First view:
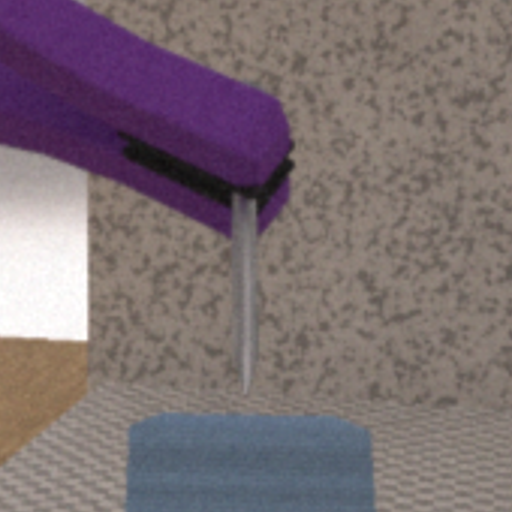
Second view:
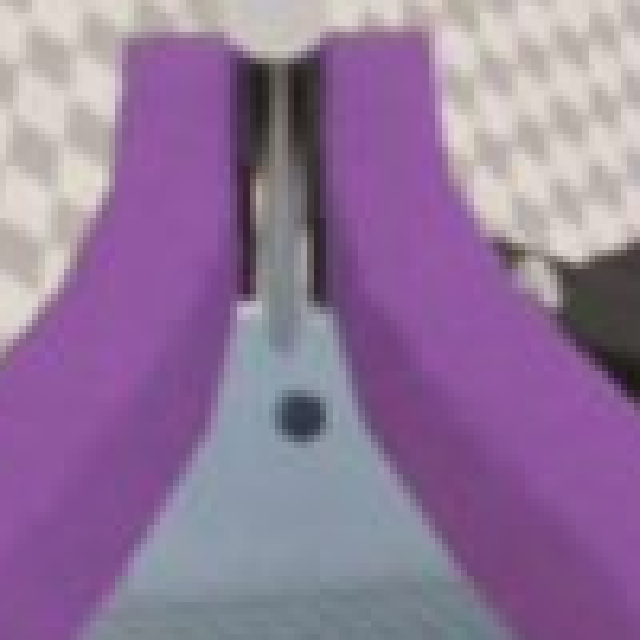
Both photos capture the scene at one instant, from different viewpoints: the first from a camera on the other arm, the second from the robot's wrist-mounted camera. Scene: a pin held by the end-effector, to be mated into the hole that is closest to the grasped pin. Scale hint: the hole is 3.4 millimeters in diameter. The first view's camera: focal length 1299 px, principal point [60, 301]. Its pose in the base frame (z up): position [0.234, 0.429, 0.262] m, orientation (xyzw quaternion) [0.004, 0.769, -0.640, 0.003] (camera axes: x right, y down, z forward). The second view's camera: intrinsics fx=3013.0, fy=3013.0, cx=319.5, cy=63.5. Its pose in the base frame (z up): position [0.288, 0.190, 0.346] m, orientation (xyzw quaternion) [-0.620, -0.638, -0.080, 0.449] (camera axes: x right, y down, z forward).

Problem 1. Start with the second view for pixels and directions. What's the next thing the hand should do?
Shift the pin 1 mm to the right. Then guide it straight in.
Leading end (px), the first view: [245, 395]
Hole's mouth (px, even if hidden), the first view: [251, 479]
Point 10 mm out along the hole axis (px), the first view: [250, 380]
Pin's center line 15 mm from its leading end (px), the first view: [244, 261]
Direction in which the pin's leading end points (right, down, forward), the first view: [-0.07, 0.85, -0.53]
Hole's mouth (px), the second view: [300, 415]
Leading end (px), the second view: [284, 355]
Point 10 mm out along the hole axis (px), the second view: [299, 339]
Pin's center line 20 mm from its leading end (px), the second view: [280, 183]
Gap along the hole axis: 9 mm
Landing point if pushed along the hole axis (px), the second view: [286, 422]
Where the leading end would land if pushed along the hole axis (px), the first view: [246, 483]

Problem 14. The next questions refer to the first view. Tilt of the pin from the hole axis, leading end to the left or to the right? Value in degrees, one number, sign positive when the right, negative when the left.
0.0
